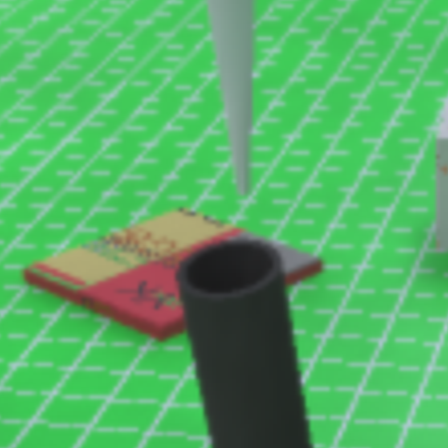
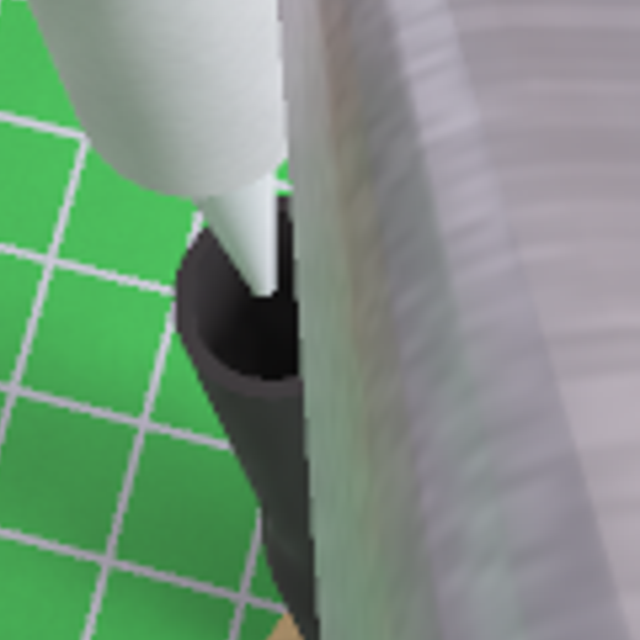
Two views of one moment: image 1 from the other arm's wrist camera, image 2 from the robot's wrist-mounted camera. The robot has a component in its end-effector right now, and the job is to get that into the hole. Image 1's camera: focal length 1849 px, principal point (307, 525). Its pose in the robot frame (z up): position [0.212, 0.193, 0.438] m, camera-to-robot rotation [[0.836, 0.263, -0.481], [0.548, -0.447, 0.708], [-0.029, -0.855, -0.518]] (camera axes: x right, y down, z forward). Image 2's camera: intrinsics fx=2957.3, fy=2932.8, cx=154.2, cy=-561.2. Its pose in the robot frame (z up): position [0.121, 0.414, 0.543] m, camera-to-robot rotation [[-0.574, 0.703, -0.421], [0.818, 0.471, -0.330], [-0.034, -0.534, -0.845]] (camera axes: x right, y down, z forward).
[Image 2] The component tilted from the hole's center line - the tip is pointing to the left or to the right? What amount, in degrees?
Left, 1°

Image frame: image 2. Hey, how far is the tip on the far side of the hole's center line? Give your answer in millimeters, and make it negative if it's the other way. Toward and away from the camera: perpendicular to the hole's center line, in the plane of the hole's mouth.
-3.8

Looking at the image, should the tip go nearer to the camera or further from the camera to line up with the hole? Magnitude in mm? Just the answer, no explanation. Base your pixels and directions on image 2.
Further, 3.8 mm

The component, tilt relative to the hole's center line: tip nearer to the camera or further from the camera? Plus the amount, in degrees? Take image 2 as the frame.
Further, 6°

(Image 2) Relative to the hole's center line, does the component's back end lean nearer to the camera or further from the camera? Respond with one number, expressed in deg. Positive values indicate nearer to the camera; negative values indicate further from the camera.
6
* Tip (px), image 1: (243, 192)
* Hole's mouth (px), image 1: (228, 268)
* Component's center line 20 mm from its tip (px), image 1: (234, 48)
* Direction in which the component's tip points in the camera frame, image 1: [0.04, 0.80, 0.59]
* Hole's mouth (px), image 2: (276, 294)
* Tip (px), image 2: (263, 284)
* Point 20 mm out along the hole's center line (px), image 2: (227, 173)
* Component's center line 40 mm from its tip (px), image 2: (194, 64)
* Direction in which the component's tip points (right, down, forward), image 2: [0.13, 0.54, 0.83]
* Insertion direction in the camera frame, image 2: [0.19, 0.61, 0.77]
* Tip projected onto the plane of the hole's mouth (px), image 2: (288, 345)
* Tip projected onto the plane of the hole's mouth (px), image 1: (255, 261)

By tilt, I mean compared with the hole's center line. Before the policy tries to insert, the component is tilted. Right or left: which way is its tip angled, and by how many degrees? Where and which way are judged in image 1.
Left, 6 degrees

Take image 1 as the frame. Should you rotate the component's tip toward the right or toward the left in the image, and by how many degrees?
Toward the right, 6°
